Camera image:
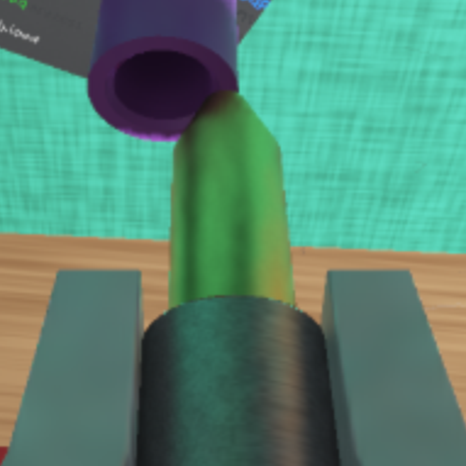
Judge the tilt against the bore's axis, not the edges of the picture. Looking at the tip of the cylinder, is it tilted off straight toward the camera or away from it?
Toward

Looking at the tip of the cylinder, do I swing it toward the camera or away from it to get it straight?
Away

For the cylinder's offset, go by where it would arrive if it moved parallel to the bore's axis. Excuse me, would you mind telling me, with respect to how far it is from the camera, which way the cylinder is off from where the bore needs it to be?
Too near the camera

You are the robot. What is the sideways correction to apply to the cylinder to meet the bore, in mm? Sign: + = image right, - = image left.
-9.7 mm
